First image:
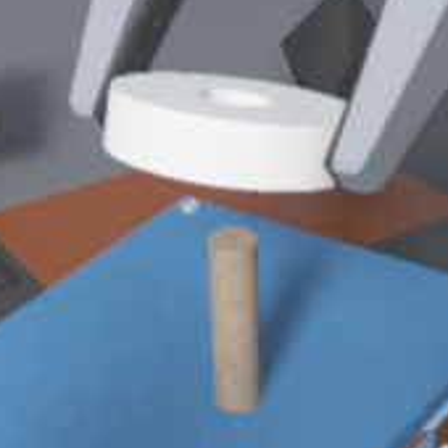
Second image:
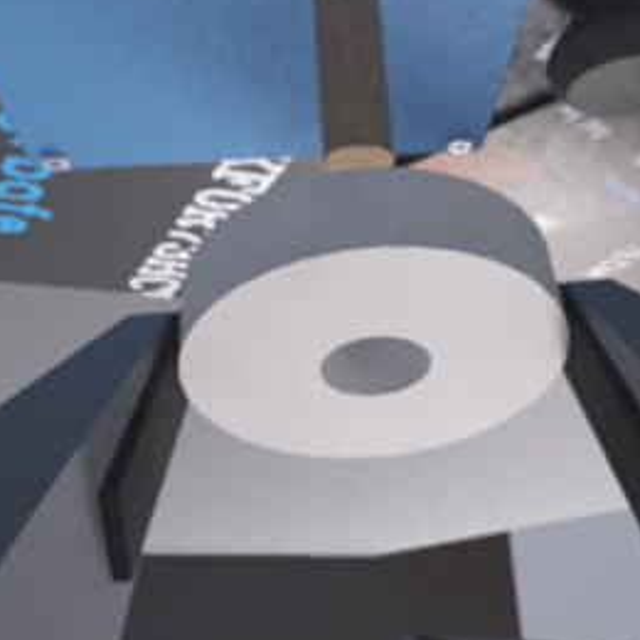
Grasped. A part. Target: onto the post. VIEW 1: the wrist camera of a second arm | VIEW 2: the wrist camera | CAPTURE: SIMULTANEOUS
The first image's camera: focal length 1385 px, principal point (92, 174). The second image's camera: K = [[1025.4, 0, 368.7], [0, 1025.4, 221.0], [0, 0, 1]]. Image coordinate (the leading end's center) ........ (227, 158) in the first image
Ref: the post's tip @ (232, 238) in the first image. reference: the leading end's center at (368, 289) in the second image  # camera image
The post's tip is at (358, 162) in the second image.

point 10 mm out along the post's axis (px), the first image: (230, 189)
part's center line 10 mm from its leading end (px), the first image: (234, 102)
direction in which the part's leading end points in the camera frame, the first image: [-0.11, 0.97, 0.24]
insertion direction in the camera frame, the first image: [0.07, 0.89, 0.44]
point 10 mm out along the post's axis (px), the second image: (364, 236)
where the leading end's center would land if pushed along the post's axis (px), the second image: (358, 165)
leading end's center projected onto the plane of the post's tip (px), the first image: (230, 240)
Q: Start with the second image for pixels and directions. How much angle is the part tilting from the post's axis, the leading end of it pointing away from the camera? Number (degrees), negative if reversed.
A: 16
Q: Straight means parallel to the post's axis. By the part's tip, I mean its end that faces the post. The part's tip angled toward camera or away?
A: away
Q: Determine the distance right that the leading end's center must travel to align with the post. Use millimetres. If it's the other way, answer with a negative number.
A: 0.0
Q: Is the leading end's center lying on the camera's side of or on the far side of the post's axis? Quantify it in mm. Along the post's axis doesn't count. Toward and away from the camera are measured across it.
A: far side, 0.8 mm
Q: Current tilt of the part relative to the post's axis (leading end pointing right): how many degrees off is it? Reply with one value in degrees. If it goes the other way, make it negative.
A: -1
